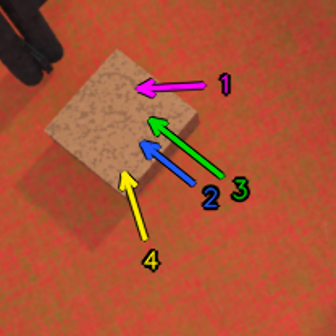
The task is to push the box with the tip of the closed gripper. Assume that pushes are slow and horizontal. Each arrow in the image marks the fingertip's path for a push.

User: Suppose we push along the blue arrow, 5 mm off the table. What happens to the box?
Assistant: It slides along with almost no turn.
